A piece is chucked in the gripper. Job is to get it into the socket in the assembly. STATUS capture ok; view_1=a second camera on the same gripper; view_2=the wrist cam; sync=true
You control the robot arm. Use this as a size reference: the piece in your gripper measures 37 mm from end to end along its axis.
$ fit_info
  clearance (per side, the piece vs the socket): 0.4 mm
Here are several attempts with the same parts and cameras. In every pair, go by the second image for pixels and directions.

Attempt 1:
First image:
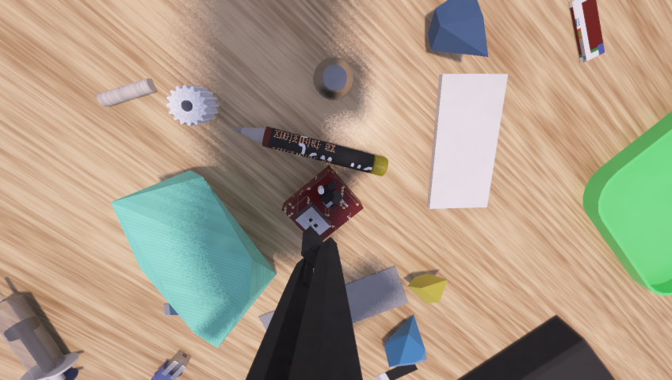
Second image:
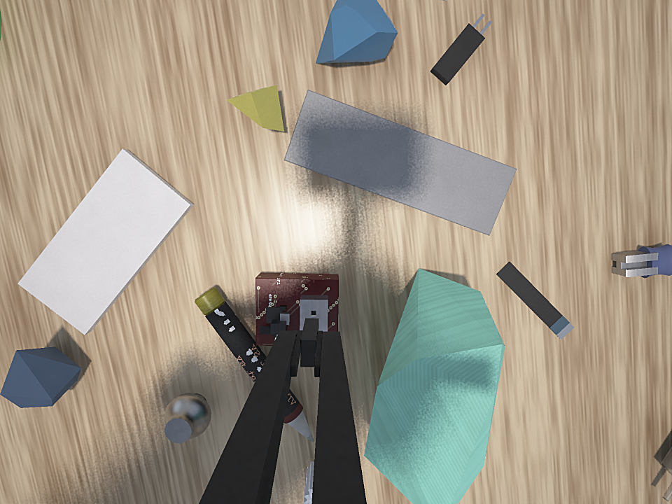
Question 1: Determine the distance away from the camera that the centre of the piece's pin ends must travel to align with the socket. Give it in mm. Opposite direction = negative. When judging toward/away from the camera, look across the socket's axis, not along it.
0.0
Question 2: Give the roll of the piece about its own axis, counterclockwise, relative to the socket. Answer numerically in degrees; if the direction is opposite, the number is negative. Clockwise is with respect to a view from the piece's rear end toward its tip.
0
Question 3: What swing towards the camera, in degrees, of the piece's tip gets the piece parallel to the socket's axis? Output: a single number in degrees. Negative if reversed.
0
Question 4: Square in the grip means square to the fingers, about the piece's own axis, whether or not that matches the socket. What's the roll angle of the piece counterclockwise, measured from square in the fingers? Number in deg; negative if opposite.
0
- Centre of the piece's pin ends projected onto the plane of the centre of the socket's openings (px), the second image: (313, 318)
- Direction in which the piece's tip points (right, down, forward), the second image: [-0.01, -0.13, 0.99]
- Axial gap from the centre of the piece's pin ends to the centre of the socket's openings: 9.1 mm

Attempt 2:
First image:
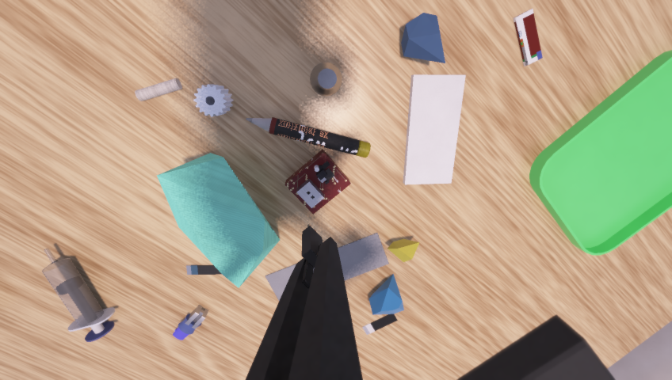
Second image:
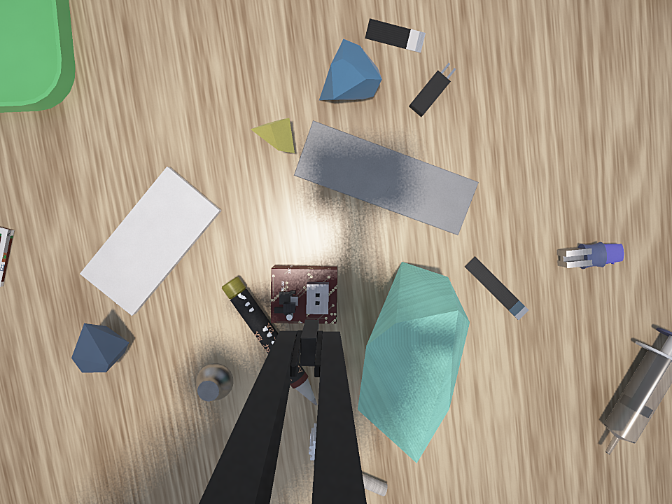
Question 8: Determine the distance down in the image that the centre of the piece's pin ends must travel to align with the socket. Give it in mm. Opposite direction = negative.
0.0
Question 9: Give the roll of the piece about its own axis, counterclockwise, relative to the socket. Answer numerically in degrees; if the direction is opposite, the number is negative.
0
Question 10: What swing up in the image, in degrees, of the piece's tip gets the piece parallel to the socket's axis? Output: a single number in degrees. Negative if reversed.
0
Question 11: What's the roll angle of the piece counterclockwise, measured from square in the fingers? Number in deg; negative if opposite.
0
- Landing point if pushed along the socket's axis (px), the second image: (317, 299)
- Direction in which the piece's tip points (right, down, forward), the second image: [-0.01, -0.09, 1.00]
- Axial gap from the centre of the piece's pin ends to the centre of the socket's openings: 61.2 mm

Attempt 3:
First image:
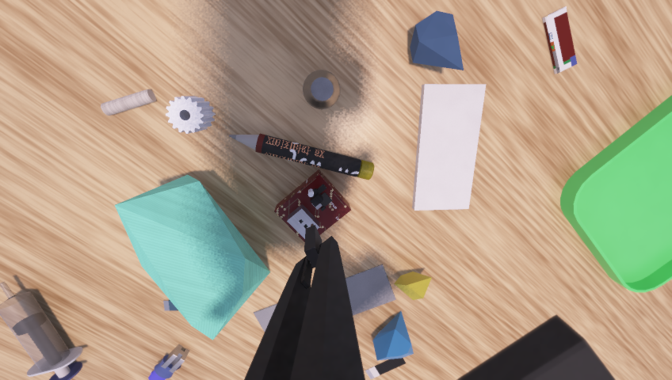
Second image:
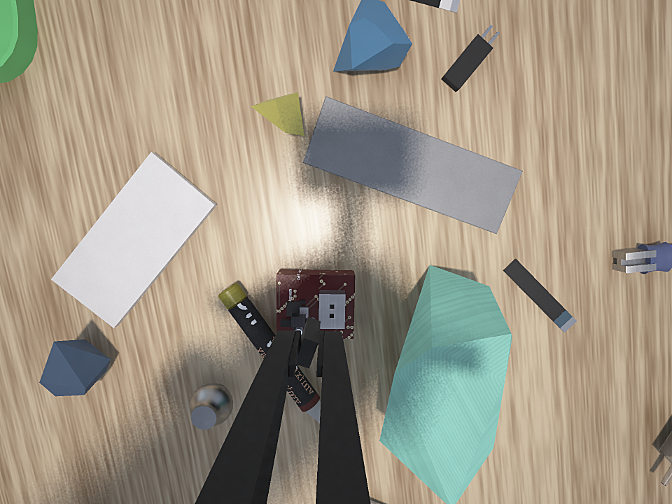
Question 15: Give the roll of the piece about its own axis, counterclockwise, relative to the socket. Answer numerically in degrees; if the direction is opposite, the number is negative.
-19
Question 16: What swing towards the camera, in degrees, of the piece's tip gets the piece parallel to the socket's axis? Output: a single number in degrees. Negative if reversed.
0
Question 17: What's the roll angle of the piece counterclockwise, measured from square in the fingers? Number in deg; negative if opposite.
-19
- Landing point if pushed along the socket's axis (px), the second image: (313, 311)
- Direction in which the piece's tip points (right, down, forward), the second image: [-0.01, -0.13, 0.99]
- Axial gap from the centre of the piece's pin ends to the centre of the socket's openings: 21.4 mm

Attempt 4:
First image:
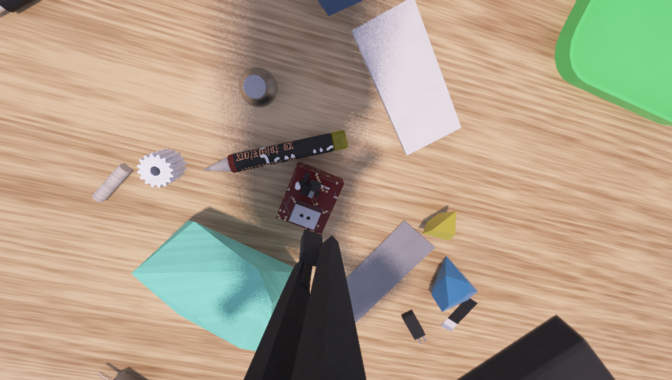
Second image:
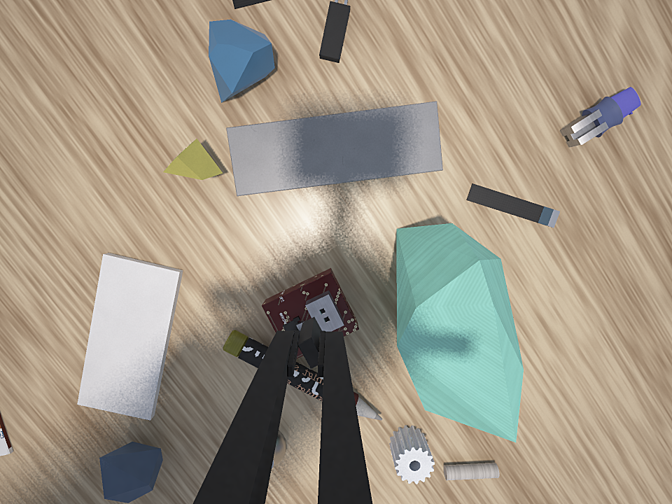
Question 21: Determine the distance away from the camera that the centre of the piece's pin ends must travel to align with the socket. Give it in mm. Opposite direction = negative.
2.4
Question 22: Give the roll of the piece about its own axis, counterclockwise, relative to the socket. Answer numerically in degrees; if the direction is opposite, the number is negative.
2
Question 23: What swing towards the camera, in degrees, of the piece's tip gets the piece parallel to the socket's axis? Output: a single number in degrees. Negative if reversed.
0
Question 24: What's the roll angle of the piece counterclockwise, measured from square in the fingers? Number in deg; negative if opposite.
29
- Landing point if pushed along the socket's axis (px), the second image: (316, 310)
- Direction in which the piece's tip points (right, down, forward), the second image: [-0.01, -0.13, 0.99]
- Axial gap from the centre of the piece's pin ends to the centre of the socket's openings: 23.3 mm

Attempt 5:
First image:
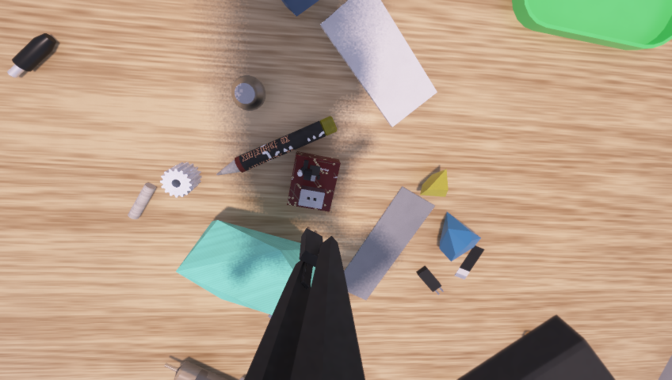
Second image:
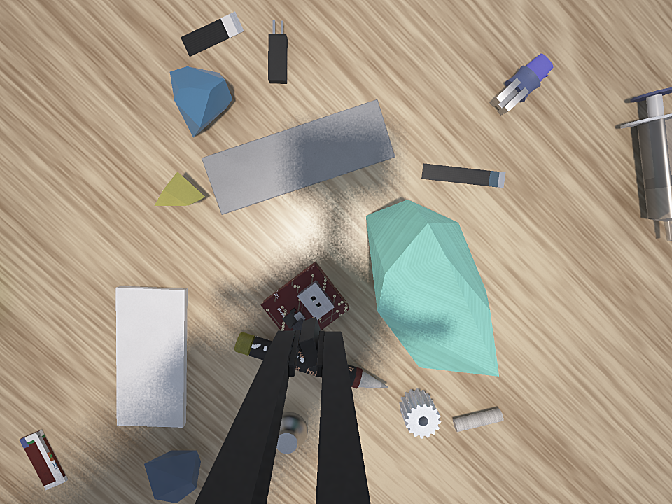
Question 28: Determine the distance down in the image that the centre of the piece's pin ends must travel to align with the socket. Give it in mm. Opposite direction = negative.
0.8
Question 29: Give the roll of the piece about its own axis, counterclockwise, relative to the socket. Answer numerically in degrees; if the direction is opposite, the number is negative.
-19
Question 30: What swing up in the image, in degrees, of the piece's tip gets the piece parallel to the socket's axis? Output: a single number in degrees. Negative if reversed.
-2
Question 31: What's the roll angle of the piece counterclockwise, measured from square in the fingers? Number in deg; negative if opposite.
19
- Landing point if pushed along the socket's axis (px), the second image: (317, 300)
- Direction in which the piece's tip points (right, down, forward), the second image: [-0.01, -0.13, 0.99]
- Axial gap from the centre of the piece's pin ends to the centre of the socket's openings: 51.8 mm

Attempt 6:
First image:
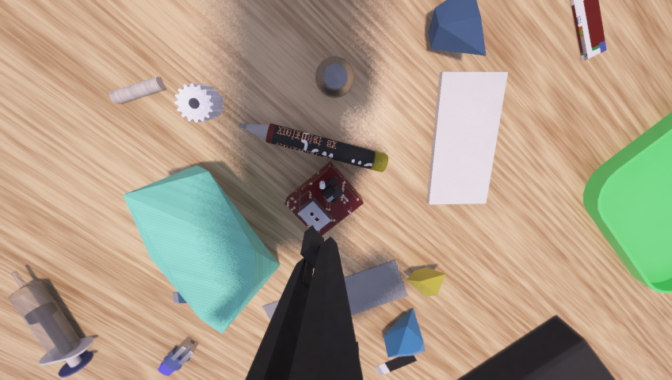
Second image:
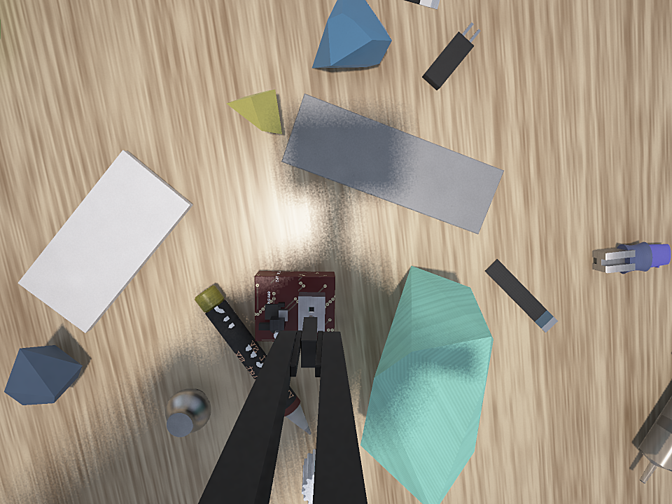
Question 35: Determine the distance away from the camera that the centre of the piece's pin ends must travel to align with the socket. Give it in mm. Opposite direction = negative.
1.3
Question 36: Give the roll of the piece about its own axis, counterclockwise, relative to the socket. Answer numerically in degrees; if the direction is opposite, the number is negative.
0
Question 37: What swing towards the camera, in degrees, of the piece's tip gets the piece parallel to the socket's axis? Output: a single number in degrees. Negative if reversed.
-2
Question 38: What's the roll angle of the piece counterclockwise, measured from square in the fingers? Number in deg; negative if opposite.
0
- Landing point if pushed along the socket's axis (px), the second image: (311, 312)
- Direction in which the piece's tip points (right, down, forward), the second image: [-0.04, -0.17, 0.99]
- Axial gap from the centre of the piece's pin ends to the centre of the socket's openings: 16.7 mm
